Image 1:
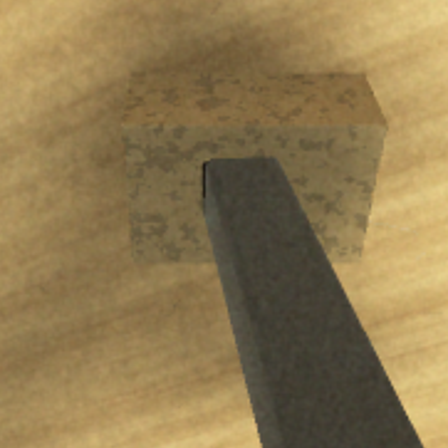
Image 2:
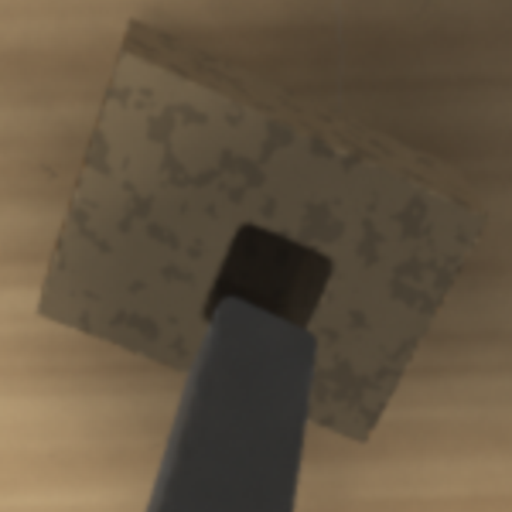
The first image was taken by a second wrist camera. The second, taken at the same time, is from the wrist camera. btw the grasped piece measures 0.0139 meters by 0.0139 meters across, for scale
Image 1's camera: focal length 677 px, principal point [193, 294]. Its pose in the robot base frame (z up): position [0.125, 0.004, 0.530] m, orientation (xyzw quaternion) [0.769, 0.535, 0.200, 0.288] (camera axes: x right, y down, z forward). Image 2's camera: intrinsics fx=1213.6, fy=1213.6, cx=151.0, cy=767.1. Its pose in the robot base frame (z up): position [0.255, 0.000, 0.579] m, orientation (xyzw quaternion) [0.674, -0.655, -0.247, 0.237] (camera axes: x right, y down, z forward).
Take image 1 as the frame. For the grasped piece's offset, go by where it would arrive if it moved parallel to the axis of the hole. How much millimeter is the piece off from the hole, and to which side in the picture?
0.8 mm to the right
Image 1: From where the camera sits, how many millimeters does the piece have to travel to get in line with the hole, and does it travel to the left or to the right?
0.8 mm, to the left
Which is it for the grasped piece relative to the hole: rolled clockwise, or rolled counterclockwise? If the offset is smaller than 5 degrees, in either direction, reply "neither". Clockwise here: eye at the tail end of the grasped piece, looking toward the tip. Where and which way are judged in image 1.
neither
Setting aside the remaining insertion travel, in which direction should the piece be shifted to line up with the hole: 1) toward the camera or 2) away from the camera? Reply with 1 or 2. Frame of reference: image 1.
2
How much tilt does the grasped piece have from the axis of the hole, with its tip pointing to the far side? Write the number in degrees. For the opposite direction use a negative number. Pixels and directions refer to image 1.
5
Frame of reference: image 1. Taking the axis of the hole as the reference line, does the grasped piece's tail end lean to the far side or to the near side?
near side
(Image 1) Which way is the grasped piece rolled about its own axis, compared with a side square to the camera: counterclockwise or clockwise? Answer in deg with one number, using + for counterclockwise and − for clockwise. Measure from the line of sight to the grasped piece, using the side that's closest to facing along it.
-20
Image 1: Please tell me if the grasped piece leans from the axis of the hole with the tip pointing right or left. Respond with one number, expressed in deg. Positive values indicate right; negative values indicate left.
-7
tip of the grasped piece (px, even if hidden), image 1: [241, 191]
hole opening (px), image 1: [236, 191]
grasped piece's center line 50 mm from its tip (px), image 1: [305, 366]
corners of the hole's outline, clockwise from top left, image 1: [202, 160], [274, 160], [268, 219], [202, 219]
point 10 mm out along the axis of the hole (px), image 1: [239, 219]
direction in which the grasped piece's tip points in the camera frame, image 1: [-0.11, -0.57, 0.81]
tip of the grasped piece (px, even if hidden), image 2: [251, 360]
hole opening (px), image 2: [268, 292]
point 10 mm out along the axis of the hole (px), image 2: [272, 318]
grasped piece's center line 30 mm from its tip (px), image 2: [225, 474]
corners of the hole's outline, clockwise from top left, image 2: [241, 220], [339, 262], [292, 359], [199, 321]
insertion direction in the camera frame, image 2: [0.02, -0.64, 0.77]
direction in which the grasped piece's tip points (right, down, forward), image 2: [0.16, -0.68, 0.72]
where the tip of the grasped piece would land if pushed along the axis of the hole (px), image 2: [248, 333]
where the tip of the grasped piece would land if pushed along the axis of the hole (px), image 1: [238, 165]
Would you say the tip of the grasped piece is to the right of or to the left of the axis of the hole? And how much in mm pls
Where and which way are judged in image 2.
left, 3.3 mm
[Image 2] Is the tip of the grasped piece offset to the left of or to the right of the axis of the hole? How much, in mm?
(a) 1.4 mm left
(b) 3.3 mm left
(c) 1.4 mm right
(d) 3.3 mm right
b
